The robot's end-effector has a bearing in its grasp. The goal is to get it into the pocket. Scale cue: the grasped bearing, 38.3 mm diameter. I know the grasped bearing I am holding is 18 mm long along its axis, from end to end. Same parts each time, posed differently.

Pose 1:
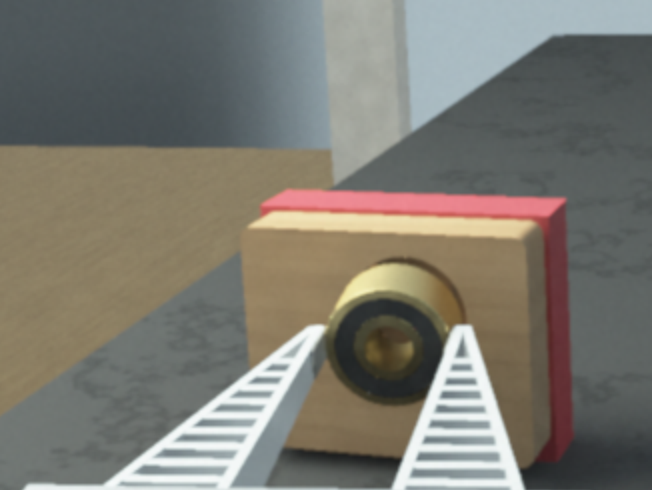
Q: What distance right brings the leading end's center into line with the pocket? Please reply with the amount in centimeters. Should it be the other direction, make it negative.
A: -0.16

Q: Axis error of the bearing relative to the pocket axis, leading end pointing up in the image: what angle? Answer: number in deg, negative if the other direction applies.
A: 7

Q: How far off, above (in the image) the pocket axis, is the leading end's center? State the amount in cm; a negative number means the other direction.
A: 0.20
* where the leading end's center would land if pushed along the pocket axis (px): x=411, y=311

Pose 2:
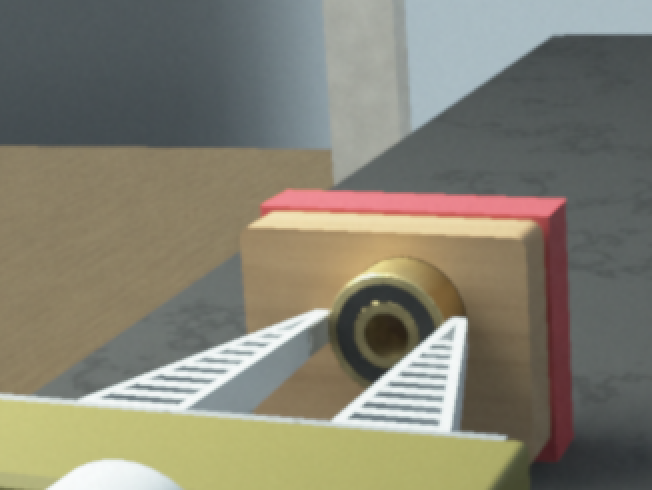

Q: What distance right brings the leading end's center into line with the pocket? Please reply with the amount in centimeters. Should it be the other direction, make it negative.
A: 0.00

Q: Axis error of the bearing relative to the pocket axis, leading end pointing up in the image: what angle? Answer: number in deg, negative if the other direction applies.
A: 0

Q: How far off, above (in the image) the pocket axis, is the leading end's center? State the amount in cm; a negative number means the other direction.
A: 0.00
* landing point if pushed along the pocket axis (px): x=407, y=317

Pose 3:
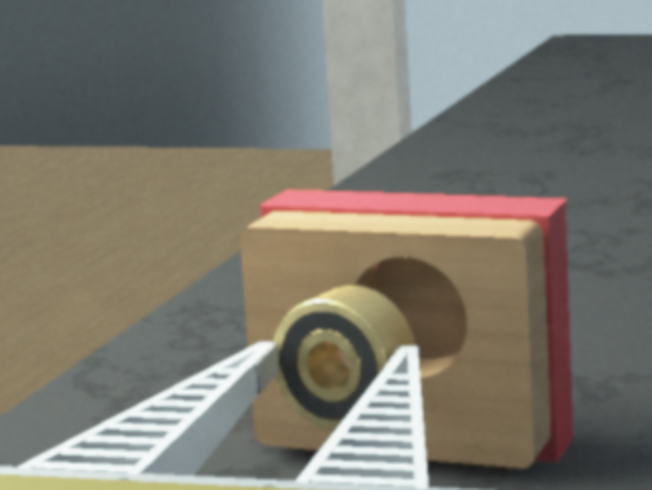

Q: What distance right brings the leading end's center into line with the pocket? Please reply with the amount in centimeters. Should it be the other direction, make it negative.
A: 0.54

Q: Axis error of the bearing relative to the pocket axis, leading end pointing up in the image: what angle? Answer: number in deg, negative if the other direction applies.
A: -2

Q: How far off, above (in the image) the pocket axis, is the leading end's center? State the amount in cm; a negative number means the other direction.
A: -0.19
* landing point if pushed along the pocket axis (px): x=390, y=321

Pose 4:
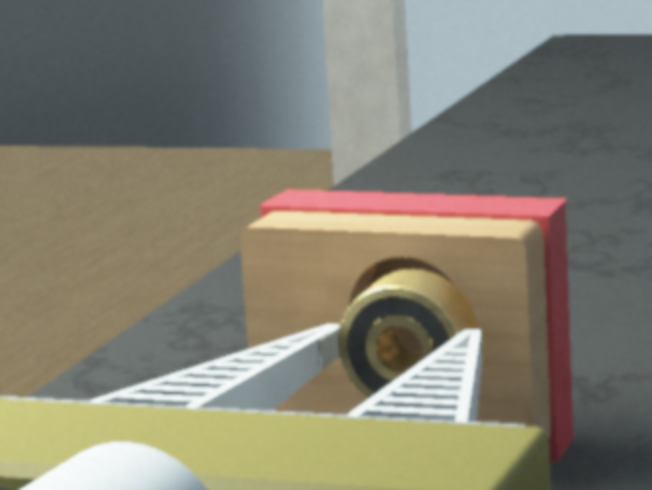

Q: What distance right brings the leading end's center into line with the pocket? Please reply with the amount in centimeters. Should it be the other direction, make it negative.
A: -0.70

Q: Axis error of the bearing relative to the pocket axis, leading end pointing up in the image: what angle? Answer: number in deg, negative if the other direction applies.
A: 0

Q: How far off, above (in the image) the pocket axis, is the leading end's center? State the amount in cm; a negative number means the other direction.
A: -0.03
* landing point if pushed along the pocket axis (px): x=428, y=320

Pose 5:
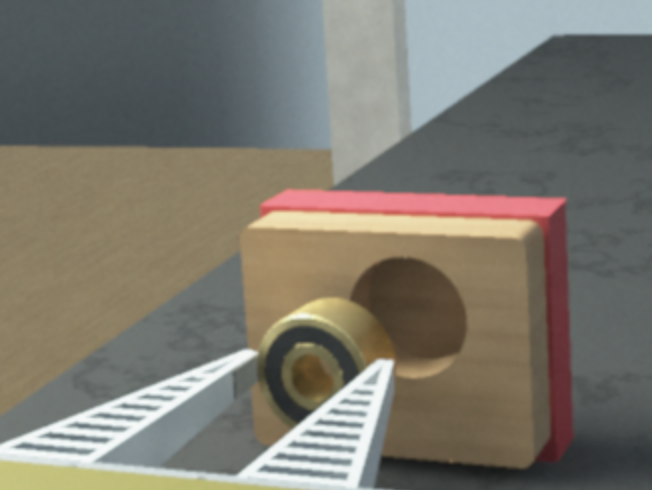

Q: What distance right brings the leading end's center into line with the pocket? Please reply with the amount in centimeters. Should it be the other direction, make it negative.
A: 1.73

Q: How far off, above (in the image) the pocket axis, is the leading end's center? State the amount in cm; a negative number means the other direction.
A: -1.07
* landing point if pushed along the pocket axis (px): x=355, y=344

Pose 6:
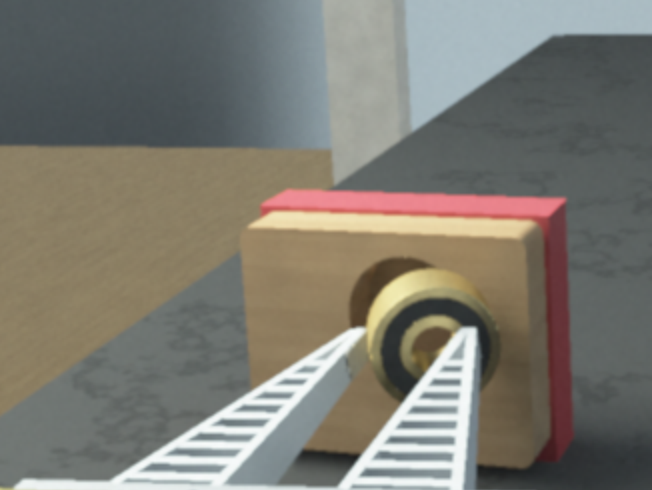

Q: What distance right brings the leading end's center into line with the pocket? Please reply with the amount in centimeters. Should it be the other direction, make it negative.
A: -1.04

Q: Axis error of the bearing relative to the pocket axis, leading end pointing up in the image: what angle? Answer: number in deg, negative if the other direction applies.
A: 0

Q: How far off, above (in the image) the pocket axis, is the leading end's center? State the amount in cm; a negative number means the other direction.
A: -0.01
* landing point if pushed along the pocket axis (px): x=438, y=321

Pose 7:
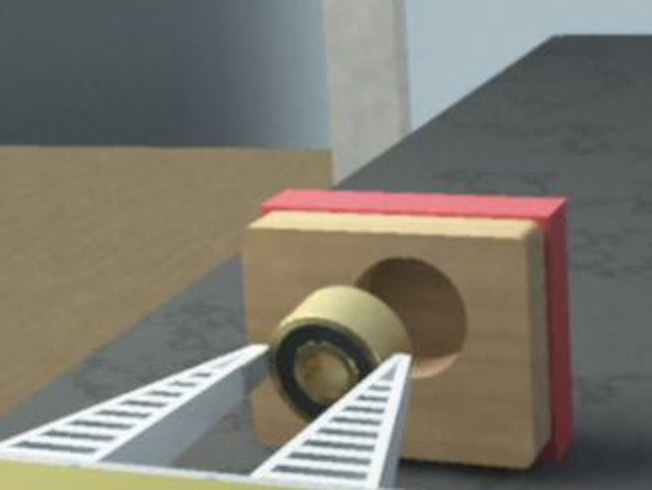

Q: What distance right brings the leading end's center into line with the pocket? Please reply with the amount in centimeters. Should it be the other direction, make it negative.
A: 0.61

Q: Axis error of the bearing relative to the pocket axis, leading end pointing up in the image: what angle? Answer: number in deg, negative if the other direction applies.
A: 10

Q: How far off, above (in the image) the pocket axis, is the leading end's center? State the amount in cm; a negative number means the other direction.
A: 0.01
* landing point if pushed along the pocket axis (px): x=388, y=315

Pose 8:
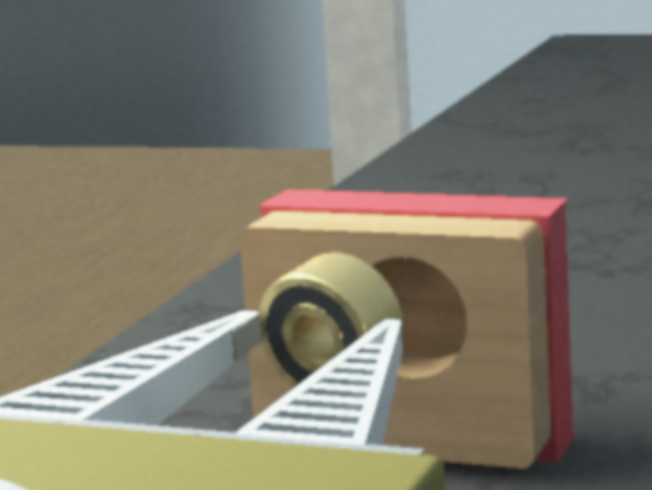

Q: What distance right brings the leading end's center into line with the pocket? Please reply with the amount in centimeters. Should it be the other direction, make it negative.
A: 0.59

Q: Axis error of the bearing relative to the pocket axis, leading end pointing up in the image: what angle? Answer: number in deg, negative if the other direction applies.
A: 6

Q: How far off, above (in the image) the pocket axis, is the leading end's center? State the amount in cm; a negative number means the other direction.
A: 1.07
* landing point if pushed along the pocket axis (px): x=388, y=282
